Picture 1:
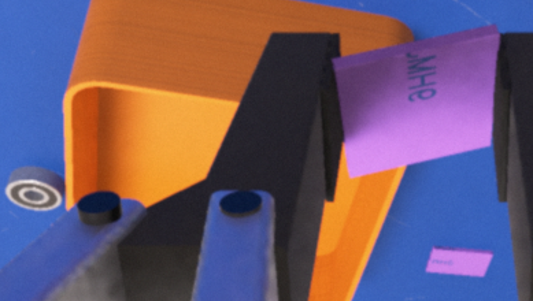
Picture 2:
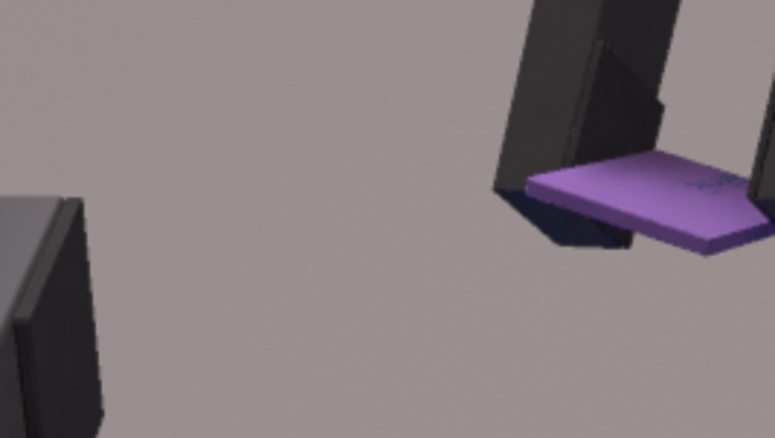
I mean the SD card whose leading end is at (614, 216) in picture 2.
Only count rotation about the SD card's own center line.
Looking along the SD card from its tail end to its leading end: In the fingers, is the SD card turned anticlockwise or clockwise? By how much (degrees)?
Anticlockwise, 15°

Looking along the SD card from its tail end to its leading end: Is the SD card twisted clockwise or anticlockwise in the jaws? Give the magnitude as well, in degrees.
Anticlockwise, 15°

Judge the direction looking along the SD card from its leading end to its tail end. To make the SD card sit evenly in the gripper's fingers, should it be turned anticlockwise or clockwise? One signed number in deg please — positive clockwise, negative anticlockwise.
-15
